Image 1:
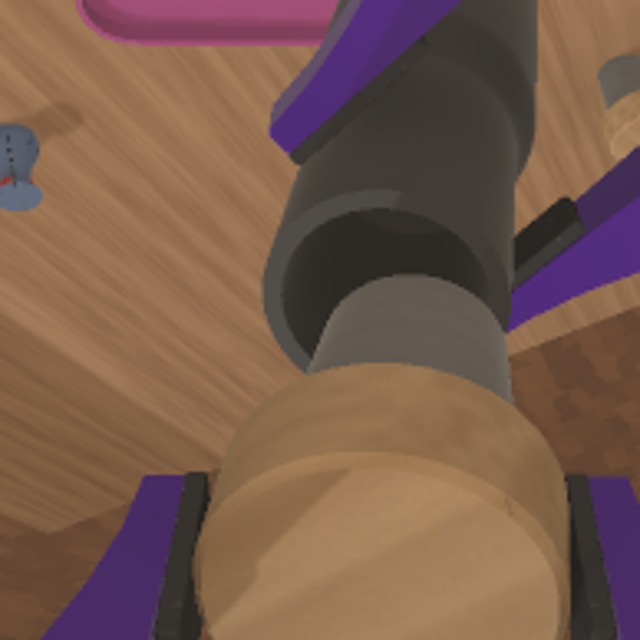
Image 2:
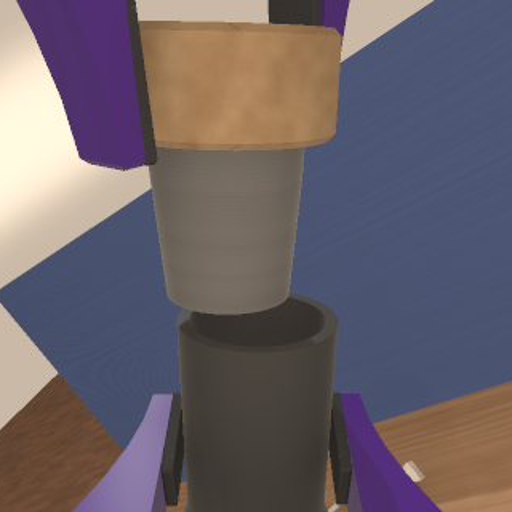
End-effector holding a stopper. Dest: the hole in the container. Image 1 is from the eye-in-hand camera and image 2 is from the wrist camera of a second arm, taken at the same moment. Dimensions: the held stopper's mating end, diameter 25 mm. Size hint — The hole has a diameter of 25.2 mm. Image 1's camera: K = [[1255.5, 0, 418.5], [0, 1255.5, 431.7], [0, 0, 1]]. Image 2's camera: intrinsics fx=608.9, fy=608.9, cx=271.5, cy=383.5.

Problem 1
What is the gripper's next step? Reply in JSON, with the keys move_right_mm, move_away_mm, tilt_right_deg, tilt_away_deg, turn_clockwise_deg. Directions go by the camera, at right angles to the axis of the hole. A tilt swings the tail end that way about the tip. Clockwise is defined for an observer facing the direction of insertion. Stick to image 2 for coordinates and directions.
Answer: {"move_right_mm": 5.4, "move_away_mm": 0.3, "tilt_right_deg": 0, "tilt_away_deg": 0, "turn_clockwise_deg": 0}
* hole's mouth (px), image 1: (385, 303)
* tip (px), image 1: (414, 355)
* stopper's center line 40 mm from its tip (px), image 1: (380, 597)
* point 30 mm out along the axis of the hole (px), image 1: (356, 460)
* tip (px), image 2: (228, 291)
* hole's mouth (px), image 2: (257, 317)
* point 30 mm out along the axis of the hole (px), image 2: (259, 145)
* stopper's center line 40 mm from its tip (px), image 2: (224, 37)
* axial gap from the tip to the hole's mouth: 5 mm
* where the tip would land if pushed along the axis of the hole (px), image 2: (228, 318)
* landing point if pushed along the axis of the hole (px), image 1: (417, 331)
